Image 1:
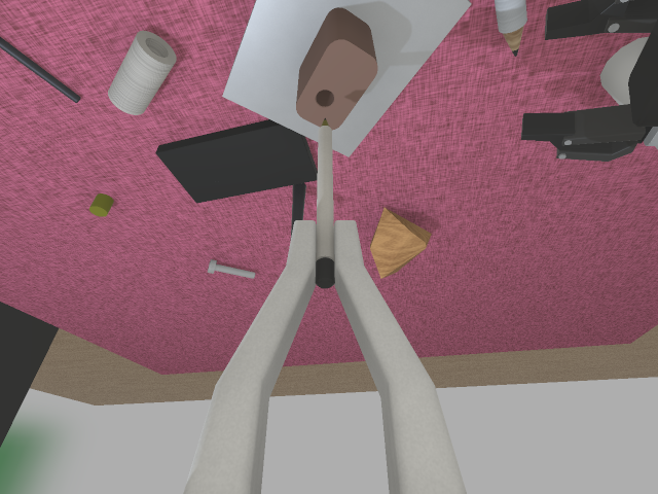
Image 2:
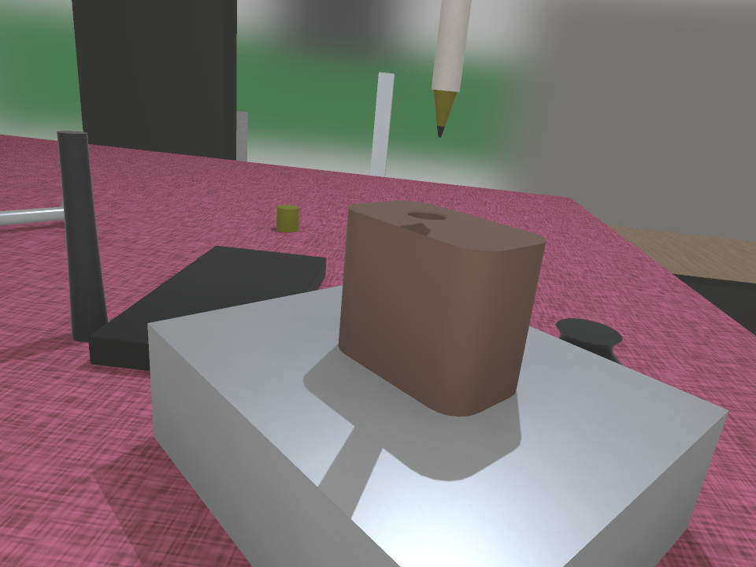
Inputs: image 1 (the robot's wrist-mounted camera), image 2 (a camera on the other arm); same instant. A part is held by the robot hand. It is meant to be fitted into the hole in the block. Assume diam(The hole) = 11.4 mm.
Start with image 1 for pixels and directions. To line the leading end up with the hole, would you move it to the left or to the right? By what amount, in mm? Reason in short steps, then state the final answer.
Leading end at (325, 118), hole at (325, 99)
Gap along the axis ≈ 22.4 mm
Pushed straight in, it lands at (325, 97)
Its miss has a component of 0.0 px to the right
Scale that way ≈ 1.59 px/mm
Offset = 0.0 / 1.59 = 0.0 mm
Answer: 0.0 mm
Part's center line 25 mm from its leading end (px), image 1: (325, 145)
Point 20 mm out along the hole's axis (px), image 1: (325, 117)
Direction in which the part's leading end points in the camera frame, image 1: [0.00, -0.80, 0.60]
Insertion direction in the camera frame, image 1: [0.00, -0.80, 0.60]
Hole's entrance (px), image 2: (427, 214)
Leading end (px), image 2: (439, 137)
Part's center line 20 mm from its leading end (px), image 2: (449, 61)
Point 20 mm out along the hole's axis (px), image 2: (435, 145)
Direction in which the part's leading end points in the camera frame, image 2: [-0.10, 0.94, 0.33]
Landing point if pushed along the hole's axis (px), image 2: (429, 215)
